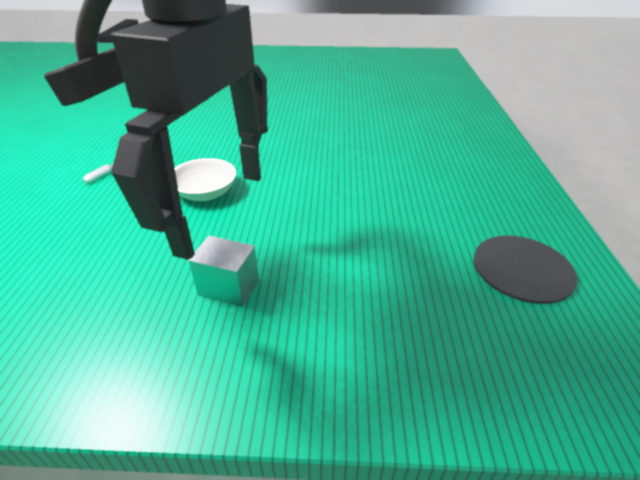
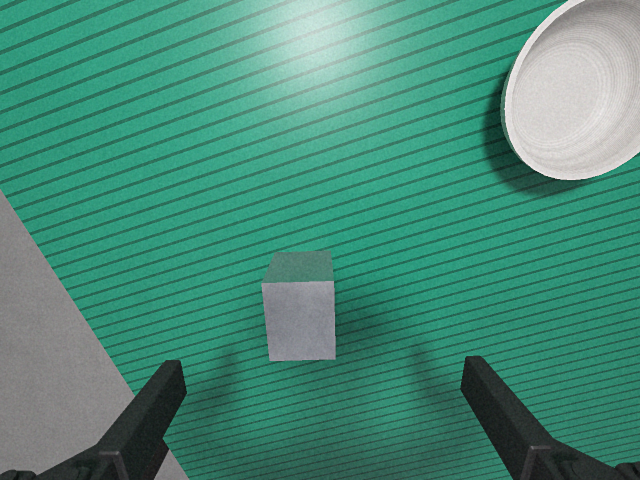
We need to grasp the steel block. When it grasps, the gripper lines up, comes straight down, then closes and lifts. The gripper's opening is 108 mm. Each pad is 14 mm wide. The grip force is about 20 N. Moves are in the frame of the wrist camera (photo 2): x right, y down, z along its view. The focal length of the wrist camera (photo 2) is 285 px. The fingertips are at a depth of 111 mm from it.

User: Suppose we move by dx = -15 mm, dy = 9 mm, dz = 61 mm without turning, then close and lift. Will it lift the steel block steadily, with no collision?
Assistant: Yes.

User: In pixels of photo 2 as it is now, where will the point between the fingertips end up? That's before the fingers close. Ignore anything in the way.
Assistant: [297, 342]

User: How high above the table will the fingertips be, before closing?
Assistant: 25 mm

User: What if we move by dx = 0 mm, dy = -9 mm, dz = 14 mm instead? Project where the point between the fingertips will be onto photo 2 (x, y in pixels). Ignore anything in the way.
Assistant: [322, 337]

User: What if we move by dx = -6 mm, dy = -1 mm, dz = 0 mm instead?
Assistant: [308, 372]
